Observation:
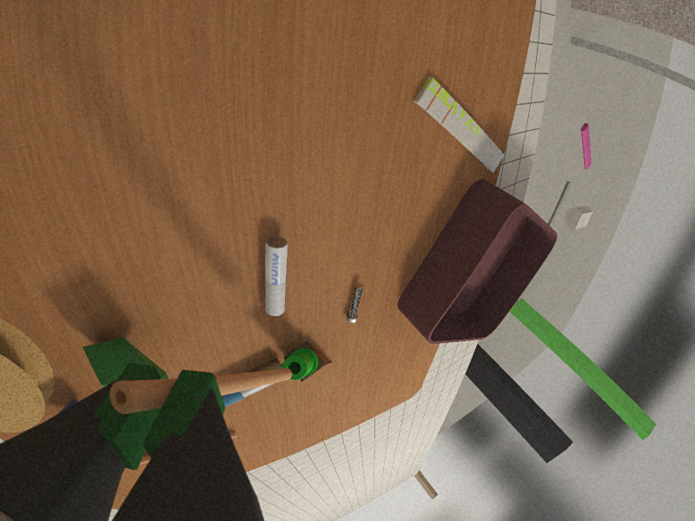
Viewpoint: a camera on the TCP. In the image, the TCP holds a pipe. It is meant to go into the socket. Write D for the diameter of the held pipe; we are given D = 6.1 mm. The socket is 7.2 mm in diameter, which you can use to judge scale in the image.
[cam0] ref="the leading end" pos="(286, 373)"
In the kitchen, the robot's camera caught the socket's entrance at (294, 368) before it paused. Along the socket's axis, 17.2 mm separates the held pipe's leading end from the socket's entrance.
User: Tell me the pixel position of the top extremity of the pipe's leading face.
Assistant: (286, 368)
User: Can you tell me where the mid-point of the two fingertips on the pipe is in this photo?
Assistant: (175, 386)
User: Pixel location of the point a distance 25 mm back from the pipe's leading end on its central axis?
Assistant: (272, 376)
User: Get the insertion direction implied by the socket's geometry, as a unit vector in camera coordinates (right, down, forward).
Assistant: [0.03, 0.18, 0.98]
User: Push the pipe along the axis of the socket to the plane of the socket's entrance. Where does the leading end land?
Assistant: (292, 369)
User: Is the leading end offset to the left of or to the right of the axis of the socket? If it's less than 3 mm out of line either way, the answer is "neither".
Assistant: neither
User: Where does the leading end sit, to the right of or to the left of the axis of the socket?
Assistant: left
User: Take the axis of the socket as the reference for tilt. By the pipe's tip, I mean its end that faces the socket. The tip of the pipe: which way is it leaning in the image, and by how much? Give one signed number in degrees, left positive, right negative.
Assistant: -2°
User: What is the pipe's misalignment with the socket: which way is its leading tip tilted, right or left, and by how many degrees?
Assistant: Right, 2 degrees
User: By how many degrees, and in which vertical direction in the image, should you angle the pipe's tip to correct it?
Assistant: 5° up
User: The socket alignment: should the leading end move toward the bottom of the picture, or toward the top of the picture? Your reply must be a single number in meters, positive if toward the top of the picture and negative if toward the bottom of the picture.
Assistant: 0.0010
